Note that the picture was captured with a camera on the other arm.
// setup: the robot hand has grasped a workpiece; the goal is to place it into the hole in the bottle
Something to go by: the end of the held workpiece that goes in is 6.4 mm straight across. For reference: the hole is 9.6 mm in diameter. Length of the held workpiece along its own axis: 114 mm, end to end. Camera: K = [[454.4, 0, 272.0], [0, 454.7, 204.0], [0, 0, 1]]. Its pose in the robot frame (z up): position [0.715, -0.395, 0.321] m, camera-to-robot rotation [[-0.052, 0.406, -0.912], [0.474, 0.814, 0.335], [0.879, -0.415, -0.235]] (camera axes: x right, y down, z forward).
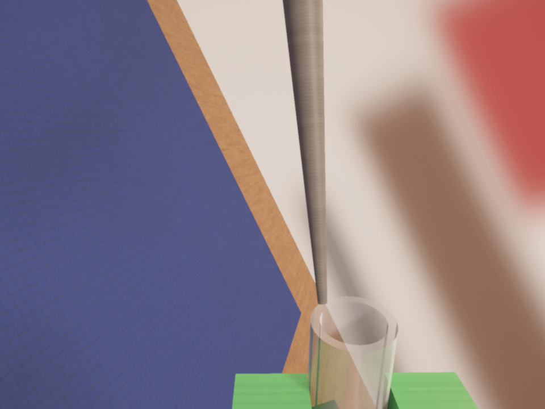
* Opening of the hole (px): (353, 321)
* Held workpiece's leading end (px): (322, 303)
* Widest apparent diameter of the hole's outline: 69 px
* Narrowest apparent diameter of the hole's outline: 42 px
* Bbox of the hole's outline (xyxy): [319, 301, 388, 345]
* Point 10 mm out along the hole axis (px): (359, 261)
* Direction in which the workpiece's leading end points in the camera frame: [0.07, 0.99, 0.09]
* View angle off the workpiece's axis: 72°
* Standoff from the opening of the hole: 4.6 mm
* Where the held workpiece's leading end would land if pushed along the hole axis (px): (321, 330)
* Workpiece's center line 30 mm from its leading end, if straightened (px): (335, 71)

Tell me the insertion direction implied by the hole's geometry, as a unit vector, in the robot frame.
[0.00, 0.88, -0.48]

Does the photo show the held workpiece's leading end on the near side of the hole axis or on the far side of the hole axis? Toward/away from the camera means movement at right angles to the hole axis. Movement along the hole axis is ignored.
Near side

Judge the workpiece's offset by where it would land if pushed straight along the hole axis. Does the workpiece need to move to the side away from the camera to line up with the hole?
Yes

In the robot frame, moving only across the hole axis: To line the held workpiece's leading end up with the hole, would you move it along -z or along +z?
+z

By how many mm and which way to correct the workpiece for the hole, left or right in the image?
4.4 mm right

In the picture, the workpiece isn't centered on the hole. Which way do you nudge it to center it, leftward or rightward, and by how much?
Rightward, 4.4 mm

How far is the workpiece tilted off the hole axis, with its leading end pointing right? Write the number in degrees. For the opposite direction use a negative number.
8

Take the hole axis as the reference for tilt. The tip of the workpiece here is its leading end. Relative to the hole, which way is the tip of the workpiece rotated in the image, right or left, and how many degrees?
Right, 8 degrees

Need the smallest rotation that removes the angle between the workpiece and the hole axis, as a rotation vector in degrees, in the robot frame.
[-5, 9, 16]

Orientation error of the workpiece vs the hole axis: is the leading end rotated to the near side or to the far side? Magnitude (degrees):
Near side, 18°

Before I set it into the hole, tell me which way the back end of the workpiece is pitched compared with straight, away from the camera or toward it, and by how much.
Away from the camera by 18°

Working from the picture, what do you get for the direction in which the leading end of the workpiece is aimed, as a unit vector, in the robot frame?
[0.32, 0.87, -0.37]
